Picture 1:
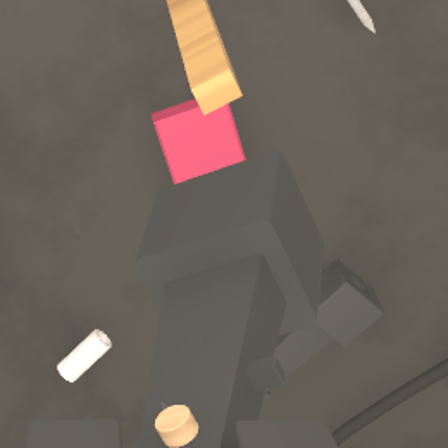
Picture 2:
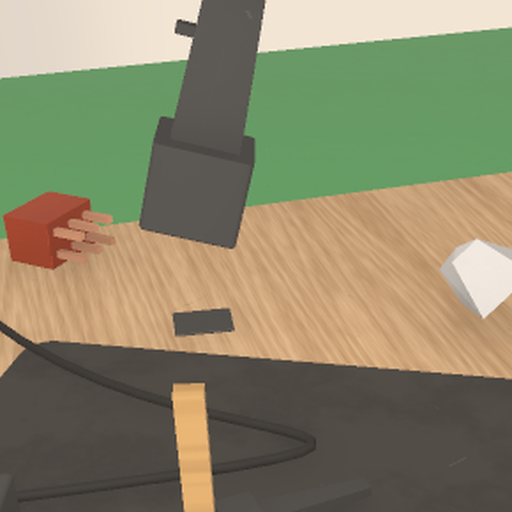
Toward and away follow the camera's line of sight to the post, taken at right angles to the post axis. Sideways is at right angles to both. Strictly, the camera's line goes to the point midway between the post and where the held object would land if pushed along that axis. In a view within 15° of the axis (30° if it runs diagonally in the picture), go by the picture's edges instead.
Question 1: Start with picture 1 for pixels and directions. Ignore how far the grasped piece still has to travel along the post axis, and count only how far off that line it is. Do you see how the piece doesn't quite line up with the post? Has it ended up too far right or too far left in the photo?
It's ended up too far left.
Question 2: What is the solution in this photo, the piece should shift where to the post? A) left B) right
B
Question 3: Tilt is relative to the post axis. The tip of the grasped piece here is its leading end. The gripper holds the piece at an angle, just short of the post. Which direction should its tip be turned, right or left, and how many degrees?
Left, 15 degrees
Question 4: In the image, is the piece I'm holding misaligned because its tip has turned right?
Yes
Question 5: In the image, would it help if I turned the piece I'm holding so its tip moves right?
No
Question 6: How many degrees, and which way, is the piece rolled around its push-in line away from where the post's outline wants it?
2° clockwise.
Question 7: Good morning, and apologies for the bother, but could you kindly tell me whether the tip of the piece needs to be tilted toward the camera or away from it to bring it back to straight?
Away
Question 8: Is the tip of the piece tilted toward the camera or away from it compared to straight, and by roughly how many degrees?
Toward the camera, 3°
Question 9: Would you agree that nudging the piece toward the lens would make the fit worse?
No
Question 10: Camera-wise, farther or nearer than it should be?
Farther
